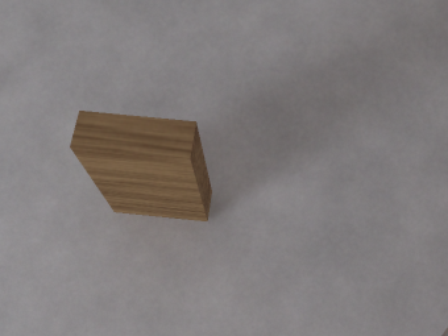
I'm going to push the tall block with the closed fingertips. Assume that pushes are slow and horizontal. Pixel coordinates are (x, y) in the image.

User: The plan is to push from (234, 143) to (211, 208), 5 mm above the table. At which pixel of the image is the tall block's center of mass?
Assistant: (150, 172)

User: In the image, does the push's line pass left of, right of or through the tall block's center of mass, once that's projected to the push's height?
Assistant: Right of it

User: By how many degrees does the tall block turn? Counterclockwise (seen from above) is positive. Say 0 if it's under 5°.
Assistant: -27
